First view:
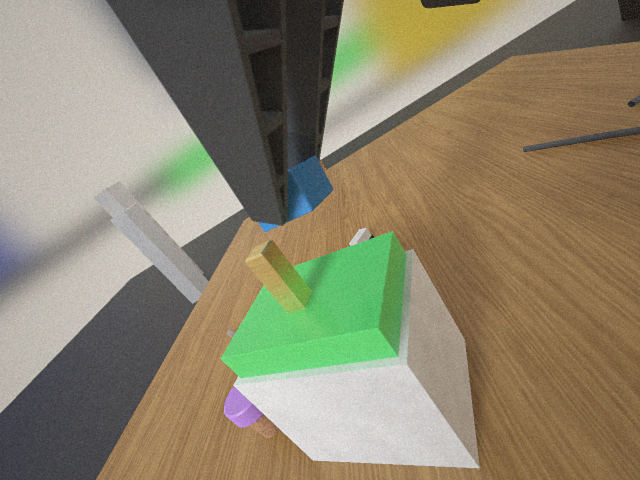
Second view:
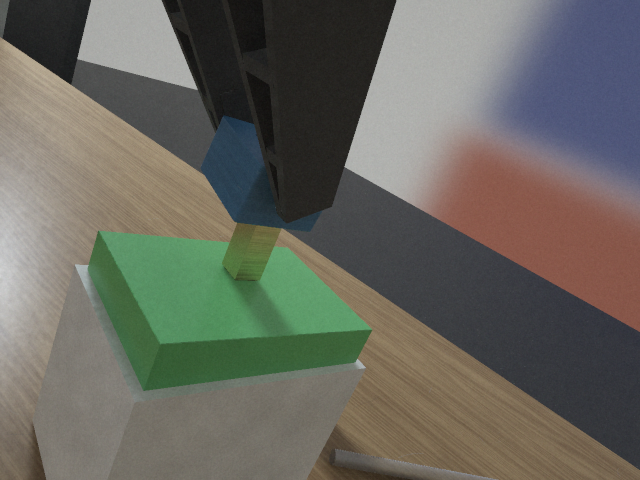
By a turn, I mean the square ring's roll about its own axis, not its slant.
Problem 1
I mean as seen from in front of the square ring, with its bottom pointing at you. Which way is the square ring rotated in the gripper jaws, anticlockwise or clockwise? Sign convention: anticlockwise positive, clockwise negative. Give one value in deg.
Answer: -3

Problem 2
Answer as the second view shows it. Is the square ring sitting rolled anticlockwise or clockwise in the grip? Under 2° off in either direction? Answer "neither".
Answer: Anticlockwise
